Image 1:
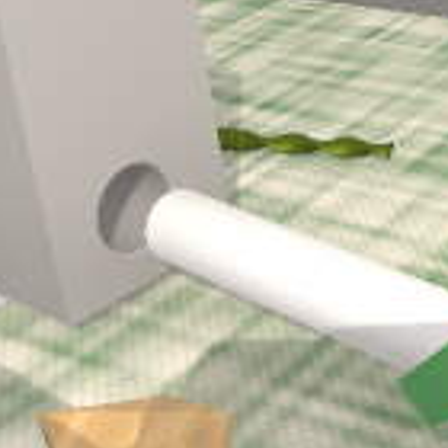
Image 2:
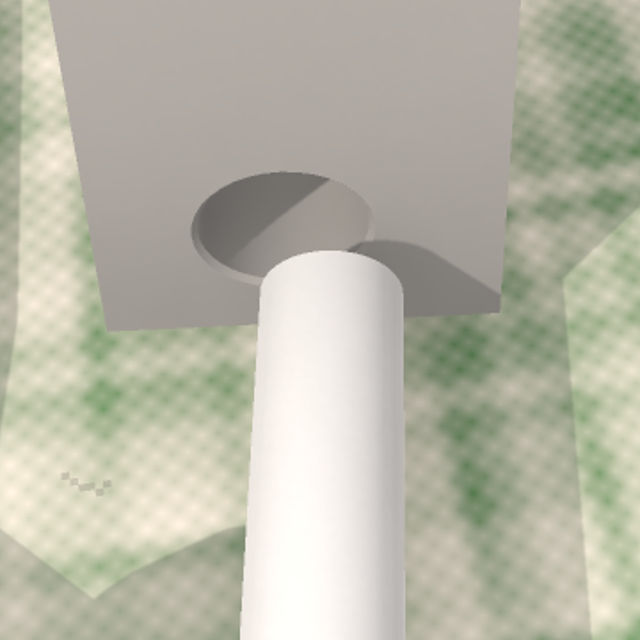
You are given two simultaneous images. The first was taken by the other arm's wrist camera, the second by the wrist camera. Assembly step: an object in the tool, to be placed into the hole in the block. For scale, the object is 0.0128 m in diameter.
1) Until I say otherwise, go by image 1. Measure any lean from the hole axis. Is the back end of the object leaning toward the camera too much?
Yes
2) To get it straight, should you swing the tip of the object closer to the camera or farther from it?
closer
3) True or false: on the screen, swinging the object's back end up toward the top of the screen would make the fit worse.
False
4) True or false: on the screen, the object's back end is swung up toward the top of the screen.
False
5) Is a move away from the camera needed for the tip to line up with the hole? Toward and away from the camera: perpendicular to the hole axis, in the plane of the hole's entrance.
No
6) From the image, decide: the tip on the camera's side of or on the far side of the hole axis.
Far side
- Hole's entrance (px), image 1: (136, 209)
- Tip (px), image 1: (176, 225)
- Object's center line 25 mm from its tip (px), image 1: (278, 267)
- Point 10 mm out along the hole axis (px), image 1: (177, 224)
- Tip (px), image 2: (331, 294)
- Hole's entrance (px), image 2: (283, 231)
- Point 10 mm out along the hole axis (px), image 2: (285, 323)
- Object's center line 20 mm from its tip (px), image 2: (326, 493)
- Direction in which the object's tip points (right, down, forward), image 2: [0.00, -0.70, 0.71]
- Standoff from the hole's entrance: 4.6 mm
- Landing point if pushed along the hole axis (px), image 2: (329, 253)
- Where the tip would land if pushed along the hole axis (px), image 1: (158, 218)
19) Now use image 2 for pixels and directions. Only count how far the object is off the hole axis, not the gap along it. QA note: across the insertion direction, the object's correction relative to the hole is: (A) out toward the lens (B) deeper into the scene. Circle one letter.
A
